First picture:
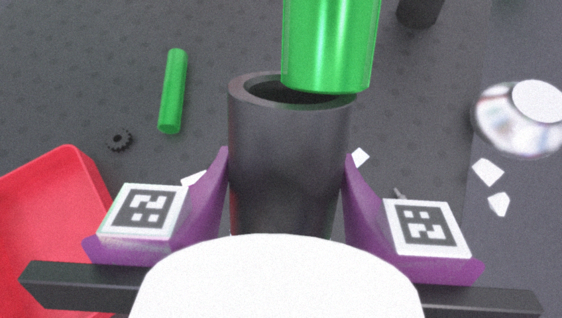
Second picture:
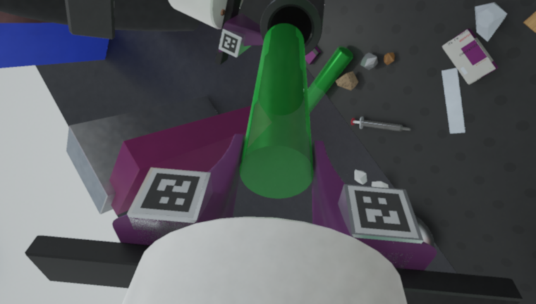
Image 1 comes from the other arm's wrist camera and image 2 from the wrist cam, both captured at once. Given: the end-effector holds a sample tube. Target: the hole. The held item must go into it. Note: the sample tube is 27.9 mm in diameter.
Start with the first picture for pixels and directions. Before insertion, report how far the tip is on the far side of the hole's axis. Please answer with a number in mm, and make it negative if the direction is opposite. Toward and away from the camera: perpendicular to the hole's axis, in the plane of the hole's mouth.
-0.4

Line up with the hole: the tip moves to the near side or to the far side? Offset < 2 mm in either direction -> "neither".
neither

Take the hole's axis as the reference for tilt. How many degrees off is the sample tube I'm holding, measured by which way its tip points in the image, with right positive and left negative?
2.3°

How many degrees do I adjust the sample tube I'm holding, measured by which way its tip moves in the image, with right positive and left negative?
-2.3°

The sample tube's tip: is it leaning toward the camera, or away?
toward

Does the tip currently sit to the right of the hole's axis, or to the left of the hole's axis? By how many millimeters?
10.2 mm right
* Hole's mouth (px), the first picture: [292, 87]
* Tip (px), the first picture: [323, 85]
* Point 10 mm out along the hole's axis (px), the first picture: [294, 56]
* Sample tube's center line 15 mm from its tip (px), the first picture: [328, 35]
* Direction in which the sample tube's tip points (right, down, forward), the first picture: [-0.03, 0.91, 0.41]
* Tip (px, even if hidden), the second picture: [283, 43]
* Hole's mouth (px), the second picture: [290, 29]
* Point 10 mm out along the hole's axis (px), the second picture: [288, 34]
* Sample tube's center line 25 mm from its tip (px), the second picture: [283, 58]
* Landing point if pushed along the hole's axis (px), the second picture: [284, 42]
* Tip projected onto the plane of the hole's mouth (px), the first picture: [323, 90]
